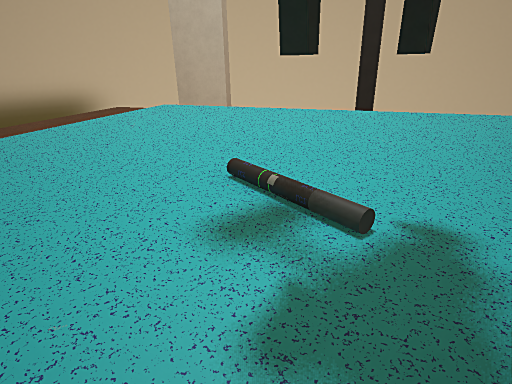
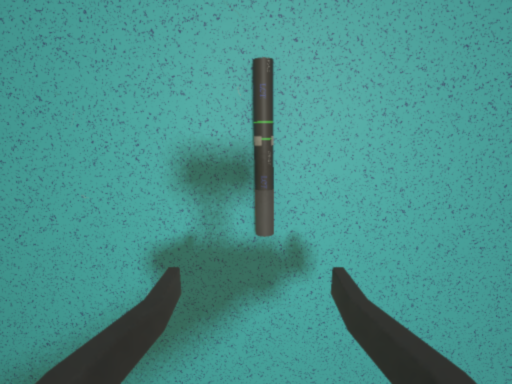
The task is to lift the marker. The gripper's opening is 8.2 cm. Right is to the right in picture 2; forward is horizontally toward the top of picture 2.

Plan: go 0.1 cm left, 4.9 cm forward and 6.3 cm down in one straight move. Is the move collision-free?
Yes
